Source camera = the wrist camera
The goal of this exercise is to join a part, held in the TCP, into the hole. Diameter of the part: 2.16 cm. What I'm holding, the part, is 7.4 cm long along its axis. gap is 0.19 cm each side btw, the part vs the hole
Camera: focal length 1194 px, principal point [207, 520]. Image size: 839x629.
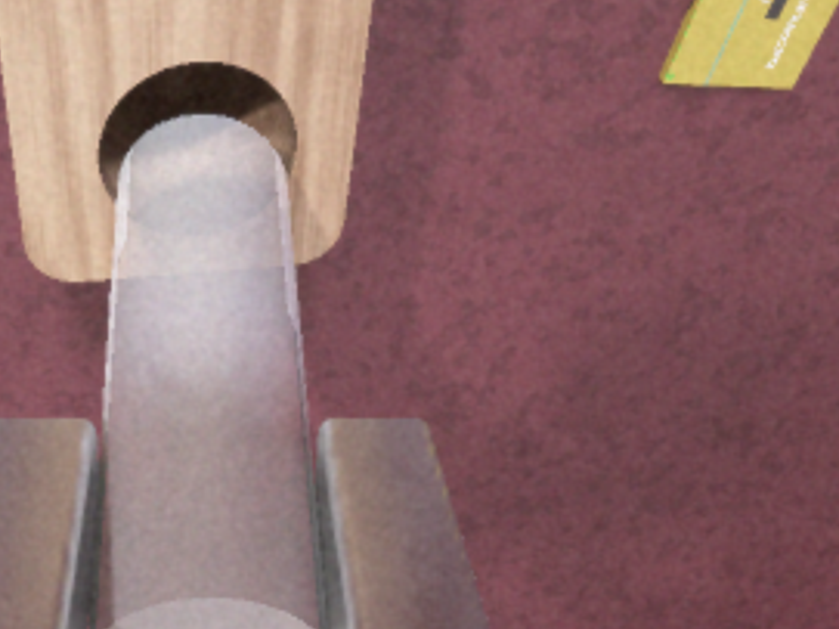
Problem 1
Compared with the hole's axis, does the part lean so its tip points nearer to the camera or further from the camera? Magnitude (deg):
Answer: 3° further
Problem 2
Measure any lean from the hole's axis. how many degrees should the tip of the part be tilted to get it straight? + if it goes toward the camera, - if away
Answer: +3°
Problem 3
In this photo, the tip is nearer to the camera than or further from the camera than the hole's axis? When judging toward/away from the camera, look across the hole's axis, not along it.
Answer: further
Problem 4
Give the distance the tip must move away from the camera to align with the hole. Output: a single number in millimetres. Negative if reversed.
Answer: -3.8
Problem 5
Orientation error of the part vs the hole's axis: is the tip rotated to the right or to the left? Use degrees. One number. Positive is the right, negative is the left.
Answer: 7
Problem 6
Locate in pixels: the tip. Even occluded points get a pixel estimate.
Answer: [202, 186]
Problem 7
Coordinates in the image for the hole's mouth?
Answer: [198, 154]
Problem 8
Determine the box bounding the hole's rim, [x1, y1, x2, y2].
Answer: [98, 61, 297, 236]
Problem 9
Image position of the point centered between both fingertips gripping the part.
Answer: [207, 467]
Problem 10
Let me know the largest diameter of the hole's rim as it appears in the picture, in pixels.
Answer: 201
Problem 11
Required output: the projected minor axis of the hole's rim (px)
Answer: 171
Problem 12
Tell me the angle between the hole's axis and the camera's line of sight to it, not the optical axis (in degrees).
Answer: 35
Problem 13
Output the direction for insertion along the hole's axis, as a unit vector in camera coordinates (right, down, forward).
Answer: [-0.13, -0.77, 0.62]
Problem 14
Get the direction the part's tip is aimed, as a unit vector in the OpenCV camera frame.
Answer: [-0.01, -0.76, 0.65]
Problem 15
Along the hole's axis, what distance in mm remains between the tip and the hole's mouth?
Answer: 1.4 mm
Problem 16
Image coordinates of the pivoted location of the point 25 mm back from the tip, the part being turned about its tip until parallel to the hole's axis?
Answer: [231, 316]
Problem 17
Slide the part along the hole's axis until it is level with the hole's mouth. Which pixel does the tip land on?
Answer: [201, 180]
